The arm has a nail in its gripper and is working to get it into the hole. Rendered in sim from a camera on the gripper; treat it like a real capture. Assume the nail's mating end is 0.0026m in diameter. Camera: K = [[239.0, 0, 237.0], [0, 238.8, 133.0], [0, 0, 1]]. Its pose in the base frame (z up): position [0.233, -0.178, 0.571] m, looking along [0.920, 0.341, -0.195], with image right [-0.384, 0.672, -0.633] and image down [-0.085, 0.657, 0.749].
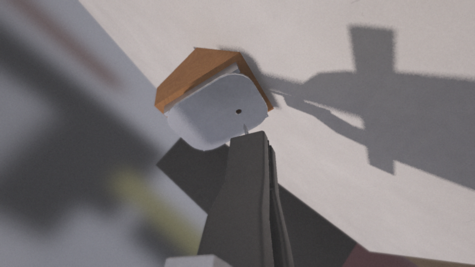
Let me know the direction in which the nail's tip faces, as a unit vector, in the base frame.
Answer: [0.78, -0.31, -0.54]
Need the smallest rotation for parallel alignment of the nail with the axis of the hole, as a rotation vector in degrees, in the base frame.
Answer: [0, 0, 0]
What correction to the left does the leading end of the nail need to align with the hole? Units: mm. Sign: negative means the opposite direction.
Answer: +1
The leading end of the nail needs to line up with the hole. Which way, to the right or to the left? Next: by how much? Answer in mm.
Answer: 1 mm left
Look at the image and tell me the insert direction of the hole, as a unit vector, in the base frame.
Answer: [0.78, -0.30, -0.54]
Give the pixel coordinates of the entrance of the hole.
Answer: (238, 112)
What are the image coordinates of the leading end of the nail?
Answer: (244, 123)
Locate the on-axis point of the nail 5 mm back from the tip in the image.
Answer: (245, 128)
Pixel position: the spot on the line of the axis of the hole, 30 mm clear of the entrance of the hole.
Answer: (247, 141)
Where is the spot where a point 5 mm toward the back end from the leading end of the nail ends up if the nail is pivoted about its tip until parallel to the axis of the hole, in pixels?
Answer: (245, 128)
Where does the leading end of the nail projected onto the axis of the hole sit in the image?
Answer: (242, 124)
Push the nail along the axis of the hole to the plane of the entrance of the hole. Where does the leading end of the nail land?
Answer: (240, 111)
